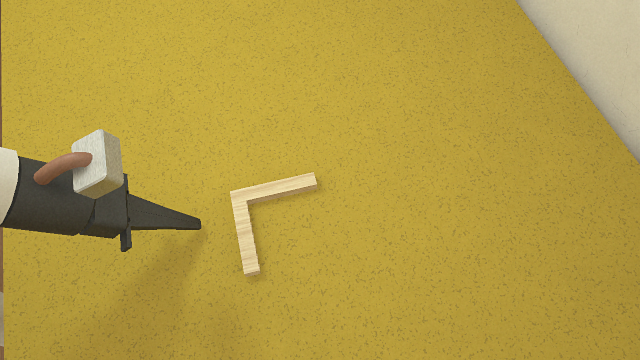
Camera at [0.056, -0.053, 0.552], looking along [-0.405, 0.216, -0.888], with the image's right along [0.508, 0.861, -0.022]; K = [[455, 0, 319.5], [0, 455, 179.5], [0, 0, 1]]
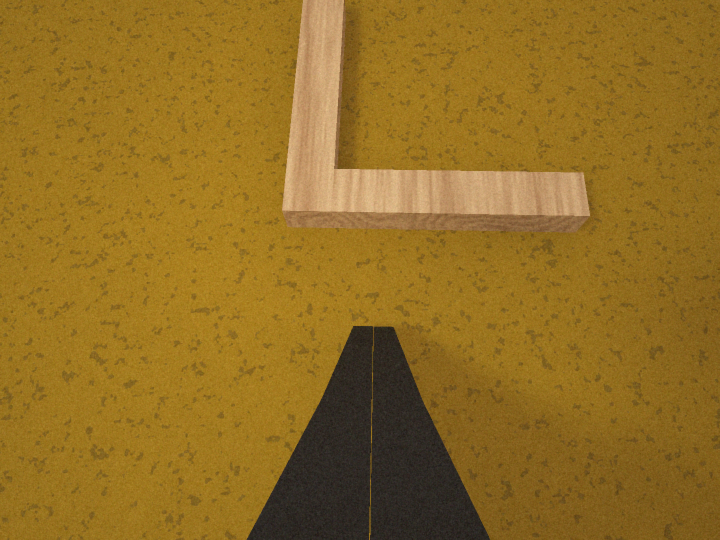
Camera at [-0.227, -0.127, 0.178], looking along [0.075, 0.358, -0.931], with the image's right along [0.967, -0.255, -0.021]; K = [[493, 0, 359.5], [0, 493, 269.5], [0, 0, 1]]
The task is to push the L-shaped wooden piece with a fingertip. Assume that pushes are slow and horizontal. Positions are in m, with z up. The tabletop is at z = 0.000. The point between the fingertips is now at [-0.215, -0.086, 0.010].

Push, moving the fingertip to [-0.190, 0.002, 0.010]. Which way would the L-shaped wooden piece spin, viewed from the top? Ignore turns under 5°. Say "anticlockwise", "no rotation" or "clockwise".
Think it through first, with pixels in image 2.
The push goes from [373, 331] to [375, 116].
In image 2, it goes mostly up.
The center of mass is at [377, 144].
The push's line passes through the center of mass.
Pushing up, through the center of mass, slides it with almost no turn.
Answer: no rotation
